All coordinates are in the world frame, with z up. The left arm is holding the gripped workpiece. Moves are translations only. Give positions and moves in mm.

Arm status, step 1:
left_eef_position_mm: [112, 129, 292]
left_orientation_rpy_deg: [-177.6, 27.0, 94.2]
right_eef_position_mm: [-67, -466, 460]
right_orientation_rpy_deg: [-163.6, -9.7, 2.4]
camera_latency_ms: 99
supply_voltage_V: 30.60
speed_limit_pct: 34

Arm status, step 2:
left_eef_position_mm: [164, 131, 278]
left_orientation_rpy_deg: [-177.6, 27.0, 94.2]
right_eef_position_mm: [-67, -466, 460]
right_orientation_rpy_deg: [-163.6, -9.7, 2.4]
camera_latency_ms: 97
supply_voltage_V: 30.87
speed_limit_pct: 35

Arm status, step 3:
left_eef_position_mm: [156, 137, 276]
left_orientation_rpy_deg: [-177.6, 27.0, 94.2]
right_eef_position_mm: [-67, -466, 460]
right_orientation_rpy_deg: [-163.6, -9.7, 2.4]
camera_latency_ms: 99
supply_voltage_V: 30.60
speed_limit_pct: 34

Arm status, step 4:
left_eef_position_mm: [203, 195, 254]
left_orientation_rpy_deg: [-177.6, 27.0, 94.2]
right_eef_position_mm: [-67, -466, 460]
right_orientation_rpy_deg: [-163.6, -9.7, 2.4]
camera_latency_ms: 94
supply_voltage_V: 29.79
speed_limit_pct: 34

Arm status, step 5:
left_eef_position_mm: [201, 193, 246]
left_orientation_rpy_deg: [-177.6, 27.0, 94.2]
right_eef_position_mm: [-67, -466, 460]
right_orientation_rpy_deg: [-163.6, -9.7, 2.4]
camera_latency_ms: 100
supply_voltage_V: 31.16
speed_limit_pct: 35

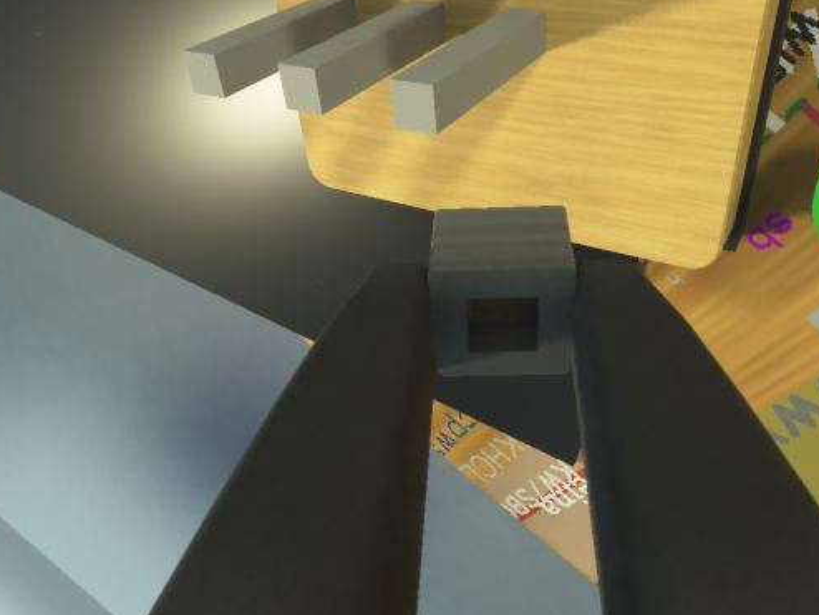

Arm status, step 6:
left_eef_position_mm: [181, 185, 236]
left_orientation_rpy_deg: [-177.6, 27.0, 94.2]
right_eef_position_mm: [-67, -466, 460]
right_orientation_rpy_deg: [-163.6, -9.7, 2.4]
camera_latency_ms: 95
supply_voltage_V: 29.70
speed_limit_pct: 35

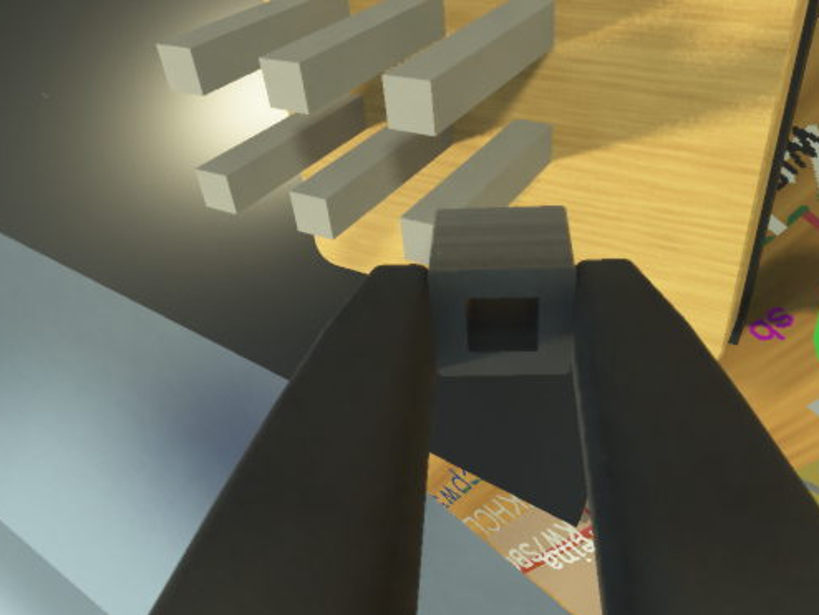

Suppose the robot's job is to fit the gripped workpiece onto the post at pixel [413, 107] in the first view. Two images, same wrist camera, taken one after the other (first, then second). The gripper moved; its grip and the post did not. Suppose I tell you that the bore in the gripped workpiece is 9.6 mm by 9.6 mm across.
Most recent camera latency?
95 ms
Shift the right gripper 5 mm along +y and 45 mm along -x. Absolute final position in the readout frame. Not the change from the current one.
[-112, -461, 460]
